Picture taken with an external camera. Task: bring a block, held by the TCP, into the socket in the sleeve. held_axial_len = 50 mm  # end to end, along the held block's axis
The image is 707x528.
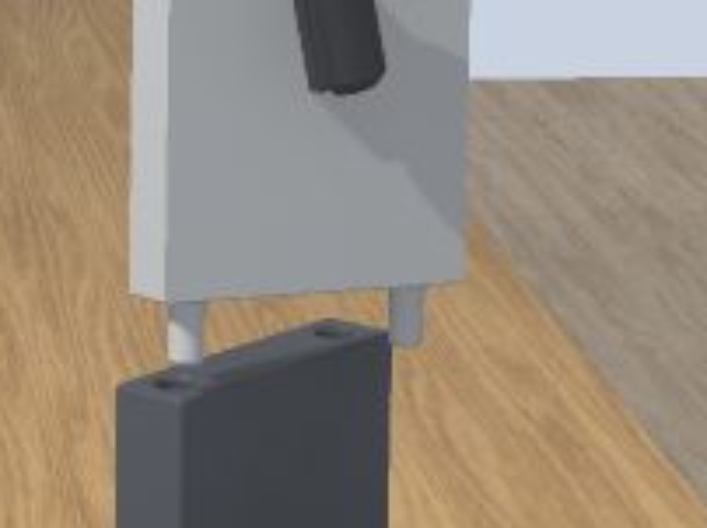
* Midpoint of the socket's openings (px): (258, 356)
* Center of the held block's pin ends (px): (298, 354)
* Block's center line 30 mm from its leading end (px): (302, 131)
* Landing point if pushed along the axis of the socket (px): (297, 379)
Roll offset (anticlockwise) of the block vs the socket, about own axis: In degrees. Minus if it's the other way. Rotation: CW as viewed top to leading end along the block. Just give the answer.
-20
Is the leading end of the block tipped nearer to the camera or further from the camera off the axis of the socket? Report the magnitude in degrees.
Nearer, 6°
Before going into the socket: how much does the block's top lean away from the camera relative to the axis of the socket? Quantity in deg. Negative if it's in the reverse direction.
6
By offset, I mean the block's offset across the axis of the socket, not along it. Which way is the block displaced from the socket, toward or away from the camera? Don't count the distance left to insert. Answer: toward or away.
toward
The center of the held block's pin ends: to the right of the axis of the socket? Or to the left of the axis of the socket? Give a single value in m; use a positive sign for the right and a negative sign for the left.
0.0054
